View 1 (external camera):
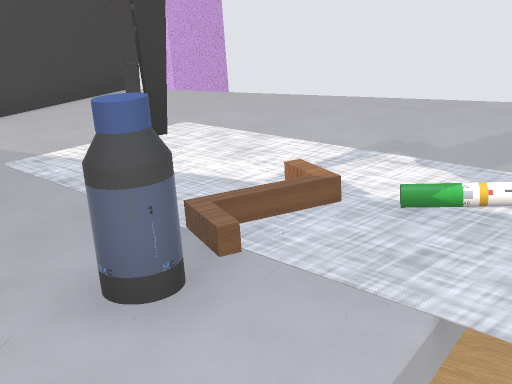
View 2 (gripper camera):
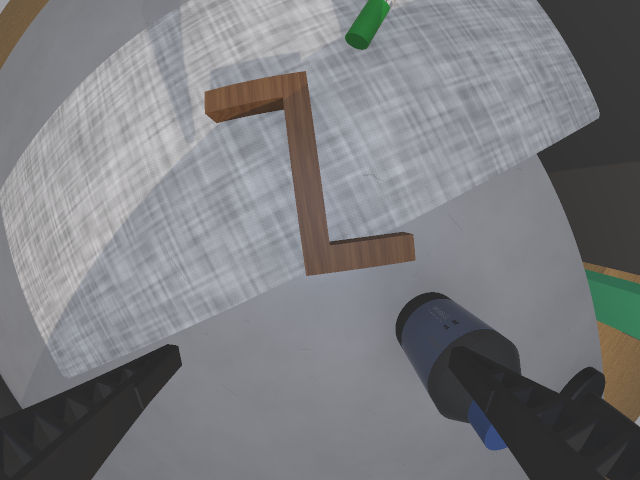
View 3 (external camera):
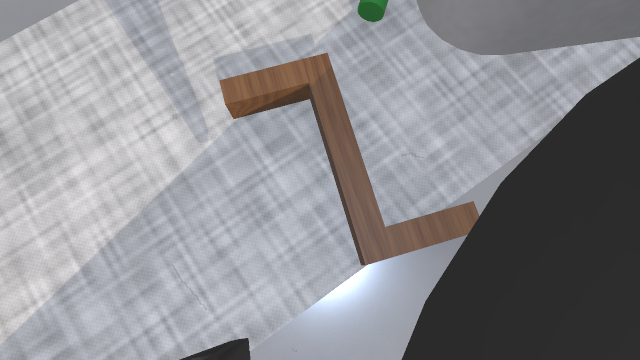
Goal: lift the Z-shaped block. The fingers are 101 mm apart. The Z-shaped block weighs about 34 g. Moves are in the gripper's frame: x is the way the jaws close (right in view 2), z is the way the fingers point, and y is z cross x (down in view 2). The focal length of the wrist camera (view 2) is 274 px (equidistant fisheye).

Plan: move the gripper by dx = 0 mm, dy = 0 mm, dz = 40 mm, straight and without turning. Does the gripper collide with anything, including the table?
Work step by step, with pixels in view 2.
Path of the gripper's tip: (313, 366) to (315, 322)
Height above the table: 77 mm to 37 mm
After 10 mm, a finger hits the bottle at (456, 358).
Answer: Yes.
